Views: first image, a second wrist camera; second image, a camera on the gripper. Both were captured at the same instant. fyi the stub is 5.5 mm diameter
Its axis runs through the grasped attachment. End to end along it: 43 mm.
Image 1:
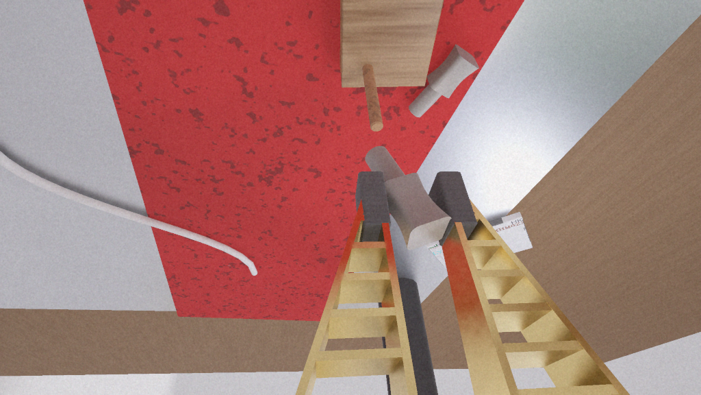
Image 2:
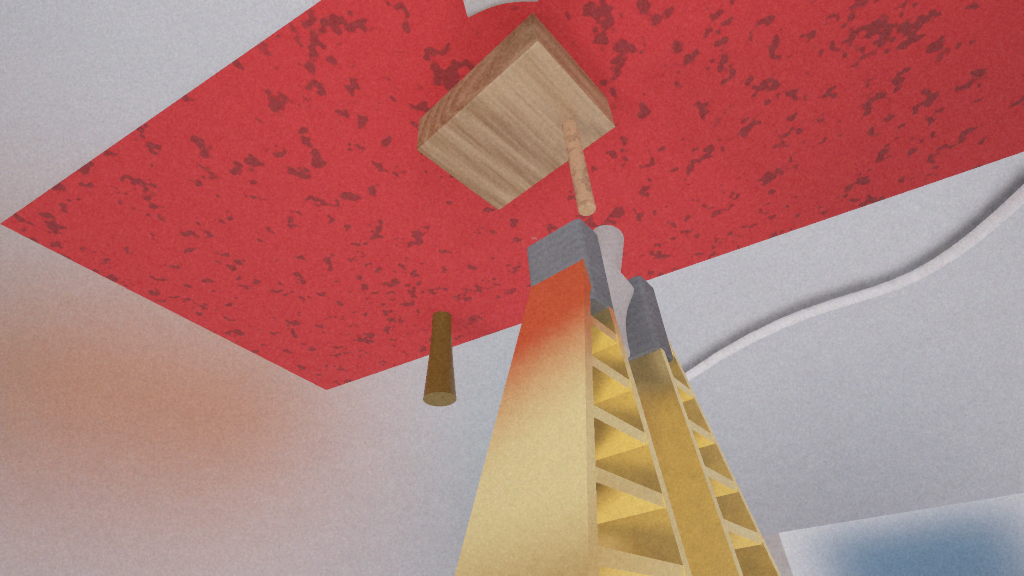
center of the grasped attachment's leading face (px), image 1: (375, 155)
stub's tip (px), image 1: (376, 127)
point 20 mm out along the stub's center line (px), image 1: (382, 161)
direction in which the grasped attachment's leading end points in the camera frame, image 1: [-0.37, -0.69, 0.62]
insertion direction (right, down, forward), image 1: [-0.06, -0.79, 0.60]
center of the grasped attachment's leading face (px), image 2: (606, 238)
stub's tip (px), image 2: (587, 210)
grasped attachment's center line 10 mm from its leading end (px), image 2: (603, 259)
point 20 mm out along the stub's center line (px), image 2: (597, 259)
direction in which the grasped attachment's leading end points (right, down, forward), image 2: [0.22, -0.66, 0.72]
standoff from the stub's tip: 1.30 cm
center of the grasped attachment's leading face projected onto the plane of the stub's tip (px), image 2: (599, 207)
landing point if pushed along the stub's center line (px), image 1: (372, 133)

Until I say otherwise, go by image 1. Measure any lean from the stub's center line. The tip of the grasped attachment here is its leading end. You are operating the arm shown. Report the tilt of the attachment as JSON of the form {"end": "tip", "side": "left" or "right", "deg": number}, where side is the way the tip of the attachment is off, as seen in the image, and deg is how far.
{"end": "tip", "side": "left", "deg": 19.0}

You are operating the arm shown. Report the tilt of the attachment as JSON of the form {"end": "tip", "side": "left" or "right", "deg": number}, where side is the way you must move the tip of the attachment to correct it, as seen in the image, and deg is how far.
{"end": "tip", "side": "right", "deg": 19.0}

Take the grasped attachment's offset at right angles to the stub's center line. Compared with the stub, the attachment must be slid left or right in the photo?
Right

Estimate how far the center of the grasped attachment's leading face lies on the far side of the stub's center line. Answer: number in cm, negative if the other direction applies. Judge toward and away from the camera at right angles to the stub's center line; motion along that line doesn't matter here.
0.32

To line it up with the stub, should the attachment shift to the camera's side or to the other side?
the camera's side
